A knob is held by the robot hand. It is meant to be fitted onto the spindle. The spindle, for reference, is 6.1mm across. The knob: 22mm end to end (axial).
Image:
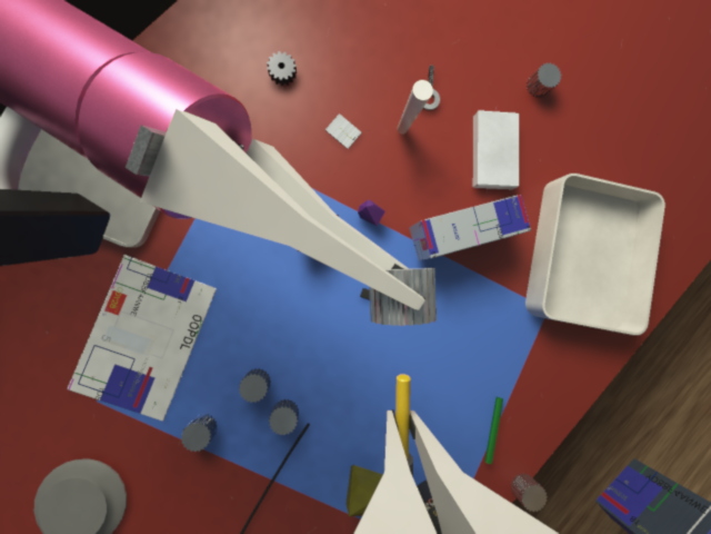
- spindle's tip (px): (403, 376)
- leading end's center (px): (403, 319)
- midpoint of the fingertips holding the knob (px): (423, 295)
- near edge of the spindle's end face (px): (403, 379)
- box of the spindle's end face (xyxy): [397, 374, 409, 379]
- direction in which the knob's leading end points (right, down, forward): [0.04, 1.00, 0.00]
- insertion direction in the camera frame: [0.00, 0.99, 0.16]
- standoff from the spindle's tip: 24 mm
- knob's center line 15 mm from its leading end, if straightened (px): (403, 285)
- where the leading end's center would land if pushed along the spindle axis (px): (401, 372)
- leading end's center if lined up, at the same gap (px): (404, 323)
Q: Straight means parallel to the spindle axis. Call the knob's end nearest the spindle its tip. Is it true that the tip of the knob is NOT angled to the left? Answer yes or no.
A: yes
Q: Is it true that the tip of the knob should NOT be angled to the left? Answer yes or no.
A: no
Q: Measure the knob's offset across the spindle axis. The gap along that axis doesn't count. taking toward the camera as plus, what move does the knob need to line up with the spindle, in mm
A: +4 mm
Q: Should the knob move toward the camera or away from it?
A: toward
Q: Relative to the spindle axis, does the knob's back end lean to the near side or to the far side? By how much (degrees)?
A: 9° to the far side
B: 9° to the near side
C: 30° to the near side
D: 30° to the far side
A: A
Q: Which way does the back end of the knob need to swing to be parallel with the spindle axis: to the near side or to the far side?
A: near side
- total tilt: 10°
